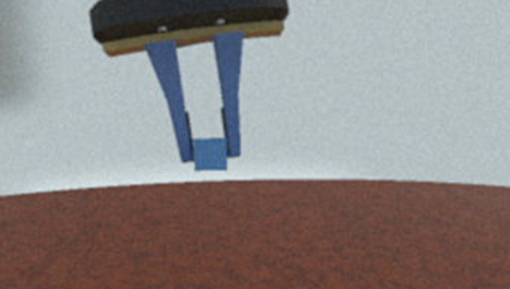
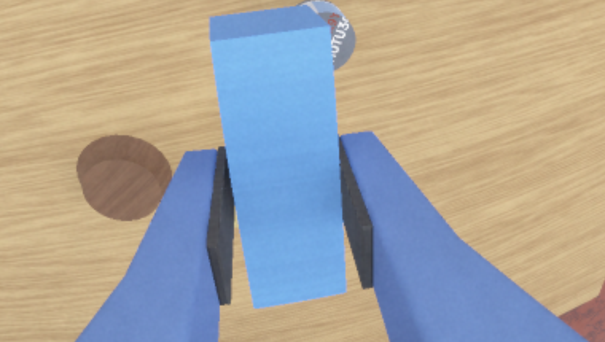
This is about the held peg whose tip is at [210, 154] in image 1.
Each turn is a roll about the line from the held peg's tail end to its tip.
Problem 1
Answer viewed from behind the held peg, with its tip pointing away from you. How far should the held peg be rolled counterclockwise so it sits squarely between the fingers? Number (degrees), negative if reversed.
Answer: -5

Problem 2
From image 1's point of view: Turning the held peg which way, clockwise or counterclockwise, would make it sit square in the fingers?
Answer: Counterclockwise

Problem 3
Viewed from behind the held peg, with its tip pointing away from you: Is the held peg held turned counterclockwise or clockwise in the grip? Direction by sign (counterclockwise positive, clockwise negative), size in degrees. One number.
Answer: 5

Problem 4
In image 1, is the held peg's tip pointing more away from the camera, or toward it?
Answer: Toward
